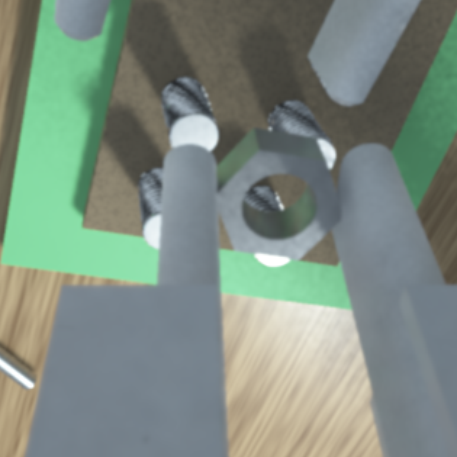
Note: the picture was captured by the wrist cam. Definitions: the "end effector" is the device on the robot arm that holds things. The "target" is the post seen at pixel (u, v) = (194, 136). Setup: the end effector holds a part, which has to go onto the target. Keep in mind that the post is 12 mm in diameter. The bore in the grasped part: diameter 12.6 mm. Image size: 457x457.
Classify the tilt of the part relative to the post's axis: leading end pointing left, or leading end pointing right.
right
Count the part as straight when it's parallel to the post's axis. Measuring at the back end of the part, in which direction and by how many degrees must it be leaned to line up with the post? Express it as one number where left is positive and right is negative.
-5.6°
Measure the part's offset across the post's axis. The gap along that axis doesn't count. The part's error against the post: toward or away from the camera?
Toward
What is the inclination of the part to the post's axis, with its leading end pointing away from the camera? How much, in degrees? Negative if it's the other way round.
6.4
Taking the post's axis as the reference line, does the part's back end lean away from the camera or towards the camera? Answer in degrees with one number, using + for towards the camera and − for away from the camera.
6.4
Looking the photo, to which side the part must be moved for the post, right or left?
Left
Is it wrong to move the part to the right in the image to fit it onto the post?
Yes
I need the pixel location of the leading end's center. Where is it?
[272, 180]
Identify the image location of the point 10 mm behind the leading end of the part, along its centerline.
[279, 207]
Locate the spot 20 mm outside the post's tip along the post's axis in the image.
[207, 179]
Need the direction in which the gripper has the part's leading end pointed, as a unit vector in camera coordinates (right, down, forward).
[0.00, -0.45, 0.89]
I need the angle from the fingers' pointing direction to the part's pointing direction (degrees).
12.0°
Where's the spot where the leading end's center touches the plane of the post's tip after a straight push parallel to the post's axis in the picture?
[235, 102]
